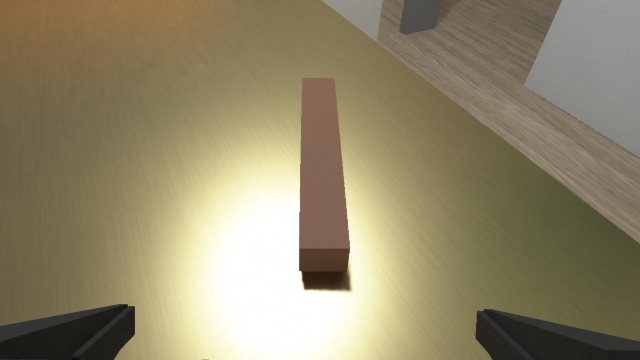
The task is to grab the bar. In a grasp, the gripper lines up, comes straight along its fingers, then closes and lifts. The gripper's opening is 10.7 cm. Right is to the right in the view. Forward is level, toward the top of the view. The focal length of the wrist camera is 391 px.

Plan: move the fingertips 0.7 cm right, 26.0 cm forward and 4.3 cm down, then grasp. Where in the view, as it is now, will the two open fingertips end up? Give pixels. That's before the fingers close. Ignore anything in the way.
(259, 55) and (382, 58)

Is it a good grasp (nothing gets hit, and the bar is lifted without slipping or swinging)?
No

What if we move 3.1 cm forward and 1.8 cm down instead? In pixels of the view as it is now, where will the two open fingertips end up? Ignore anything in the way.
(175, 267) and (440, 271)

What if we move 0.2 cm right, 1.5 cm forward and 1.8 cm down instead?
(168, 304) and (454, 308)
